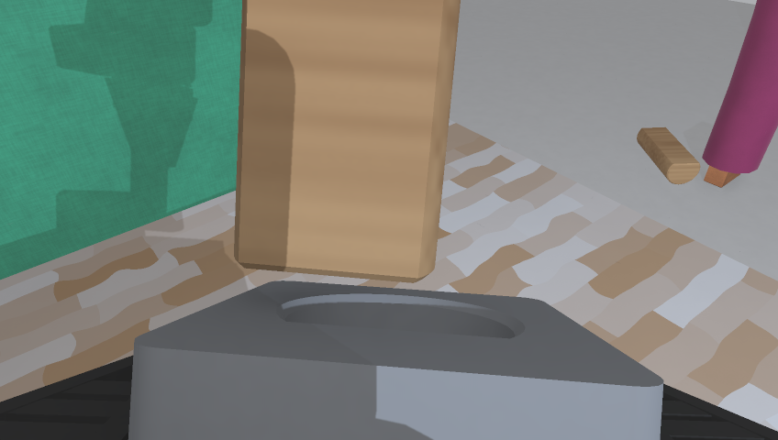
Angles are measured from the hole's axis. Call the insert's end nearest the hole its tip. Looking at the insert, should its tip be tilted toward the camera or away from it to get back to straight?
toward
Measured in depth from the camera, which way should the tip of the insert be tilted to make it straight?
Toward the camera
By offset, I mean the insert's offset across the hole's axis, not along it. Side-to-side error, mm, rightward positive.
-8.0 mm
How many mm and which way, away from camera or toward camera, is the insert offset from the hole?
6.6 mm away from the camera.
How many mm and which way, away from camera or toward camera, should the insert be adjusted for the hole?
6.6 mm toward the camera.
